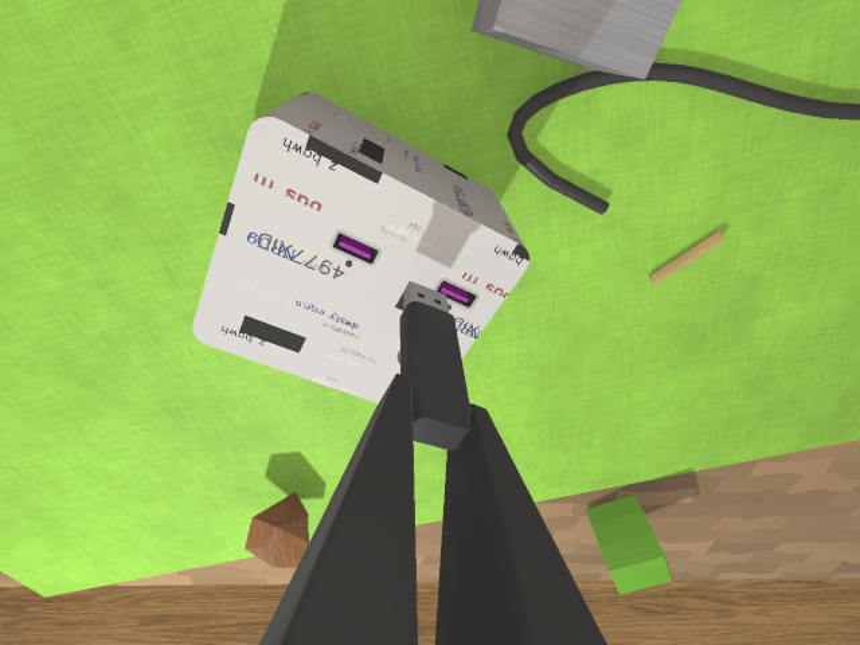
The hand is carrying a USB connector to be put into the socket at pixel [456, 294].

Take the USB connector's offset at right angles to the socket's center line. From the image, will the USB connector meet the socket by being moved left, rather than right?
No

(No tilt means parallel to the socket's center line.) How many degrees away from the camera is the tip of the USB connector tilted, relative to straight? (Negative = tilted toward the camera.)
-4°

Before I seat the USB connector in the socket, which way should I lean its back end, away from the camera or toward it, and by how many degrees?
Toward the camera, by 4 degrees.

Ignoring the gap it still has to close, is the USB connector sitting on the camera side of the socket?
Yes
